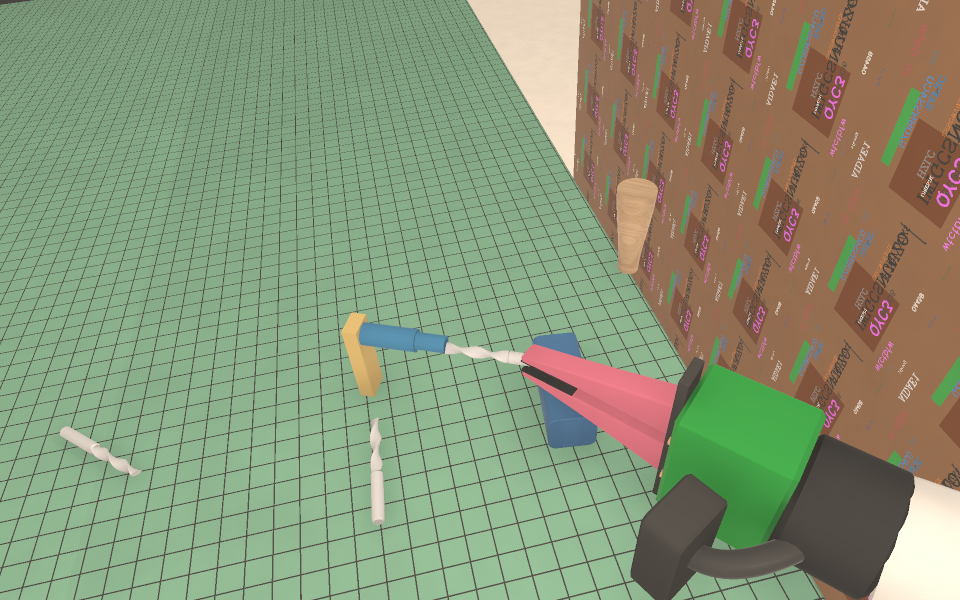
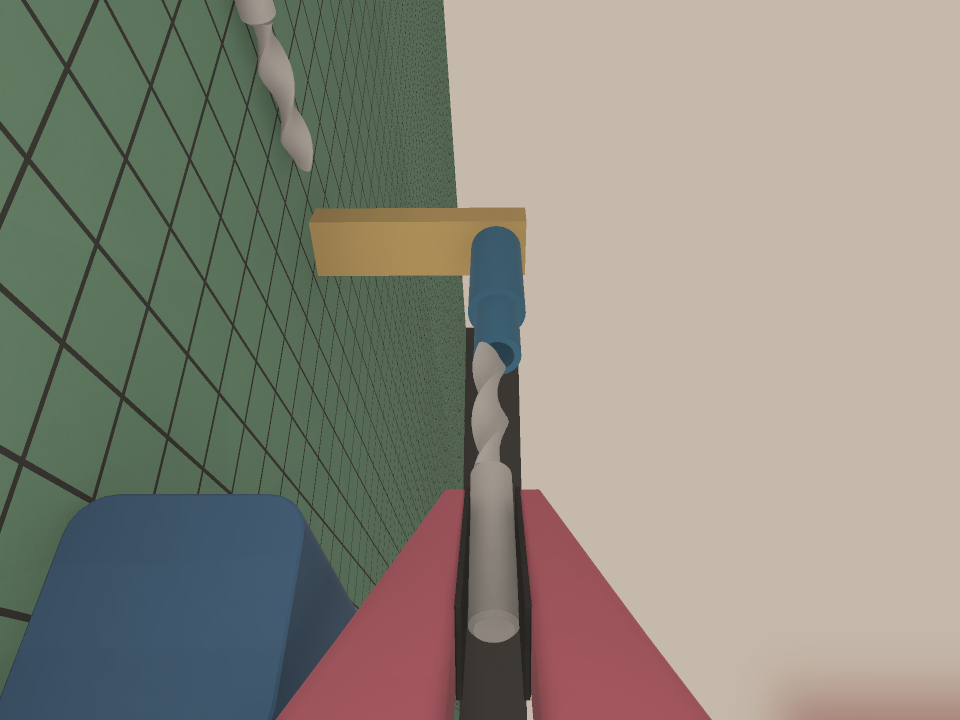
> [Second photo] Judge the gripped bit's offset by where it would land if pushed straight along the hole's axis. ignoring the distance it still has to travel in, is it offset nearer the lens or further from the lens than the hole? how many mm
nearer the lens, 1 mm
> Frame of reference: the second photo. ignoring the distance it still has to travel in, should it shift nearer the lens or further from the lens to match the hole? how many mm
further from the lens, 1 mm
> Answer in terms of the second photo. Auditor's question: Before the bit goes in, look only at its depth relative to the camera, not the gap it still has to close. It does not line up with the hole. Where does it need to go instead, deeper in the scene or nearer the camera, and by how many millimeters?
Deeper in the scene, 1 mm
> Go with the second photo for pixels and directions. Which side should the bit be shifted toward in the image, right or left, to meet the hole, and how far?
Right, 2 mm
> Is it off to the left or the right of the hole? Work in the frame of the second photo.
left
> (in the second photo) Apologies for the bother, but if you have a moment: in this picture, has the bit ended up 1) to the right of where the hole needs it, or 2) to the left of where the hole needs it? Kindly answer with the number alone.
2
